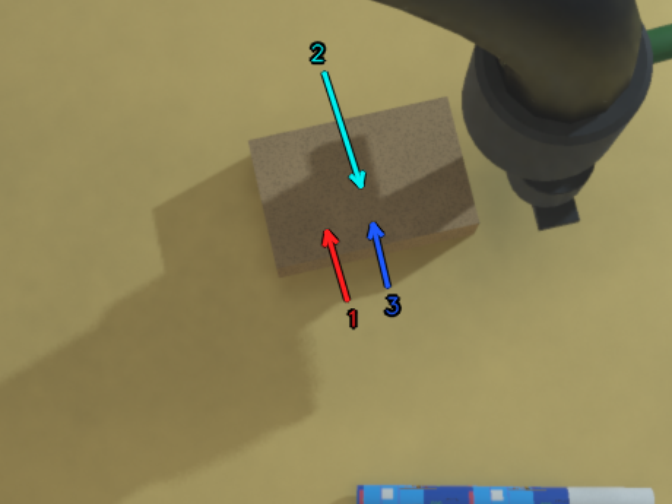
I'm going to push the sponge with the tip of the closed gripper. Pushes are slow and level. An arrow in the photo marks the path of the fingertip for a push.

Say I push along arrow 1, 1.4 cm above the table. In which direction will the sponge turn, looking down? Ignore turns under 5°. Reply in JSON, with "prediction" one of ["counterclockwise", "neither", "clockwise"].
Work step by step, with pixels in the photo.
The push goes from (347, 299) to (327, 232).
In the photo, it goes mostly up.
The center of mass is at (362, 187).
The push's line passes left of the center of mass.
Pushing up, left of the center of mass, turns it clockwise.
Answer: {"prediction": "clockwise"}
